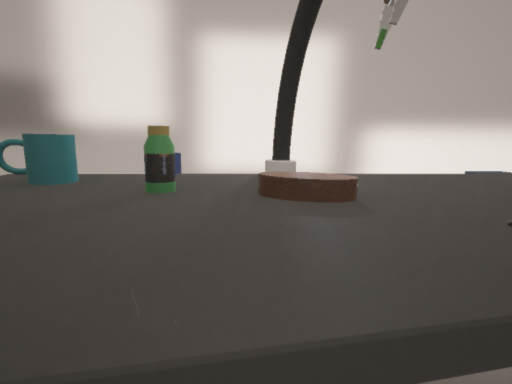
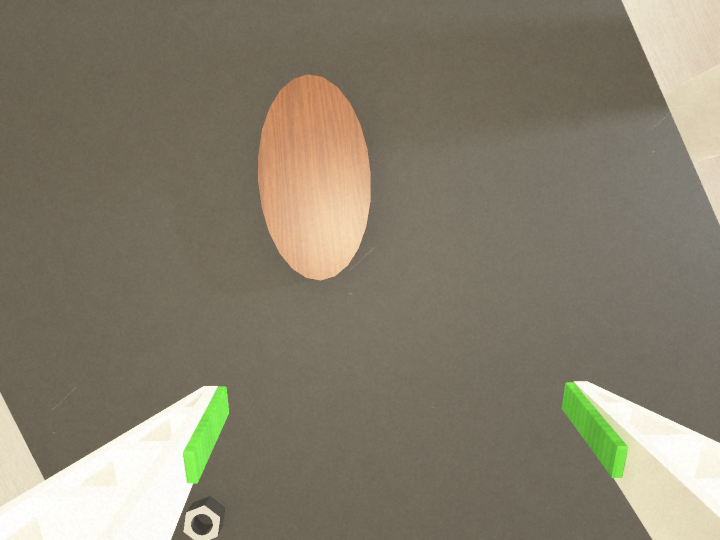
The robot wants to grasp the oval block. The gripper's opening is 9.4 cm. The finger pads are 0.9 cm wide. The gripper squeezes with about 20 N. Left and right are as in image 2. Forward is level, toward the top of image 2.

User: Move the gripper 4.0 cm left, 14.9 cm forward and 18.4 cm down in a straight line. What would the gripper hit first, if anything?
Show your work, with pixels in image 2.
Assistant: Path of the gripper's tip: [395, 397] to [313, 90]
Height above the table: 22.1 cm to 3.7 cm
Nothing is in the way.
Answer: Nothing
